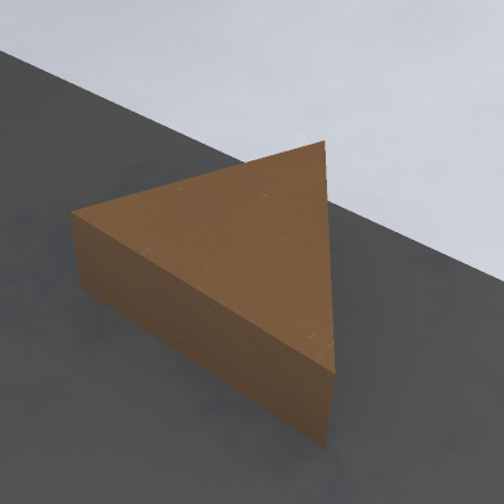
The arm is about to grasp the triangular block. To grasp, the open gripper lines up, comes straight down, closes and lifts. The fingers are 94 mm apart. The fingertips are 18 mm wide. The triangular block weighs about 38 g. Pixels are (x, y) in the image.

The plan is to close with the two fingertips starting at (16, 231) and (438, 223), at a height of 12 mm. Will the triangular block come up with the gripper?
Yes.
